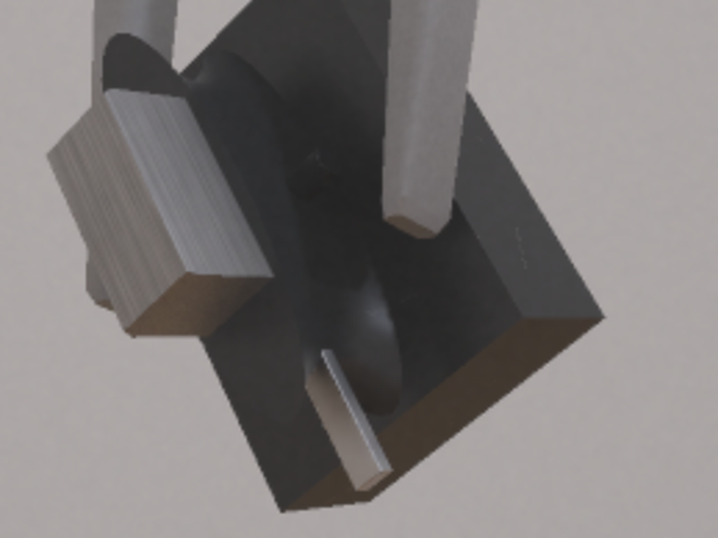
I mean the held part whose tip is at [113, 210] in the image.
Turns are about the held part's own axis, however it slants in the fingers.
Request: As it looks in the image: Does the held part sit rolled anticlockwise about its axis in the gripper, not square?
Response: Yes
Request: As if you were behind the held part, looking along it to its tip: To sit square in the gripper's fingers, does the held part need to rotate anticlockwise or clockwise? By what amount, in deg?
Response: Anticlockwise, 23°
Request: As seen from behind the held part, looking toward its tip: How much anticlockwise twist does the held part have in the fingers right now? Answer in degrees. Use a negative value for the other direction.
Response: -23
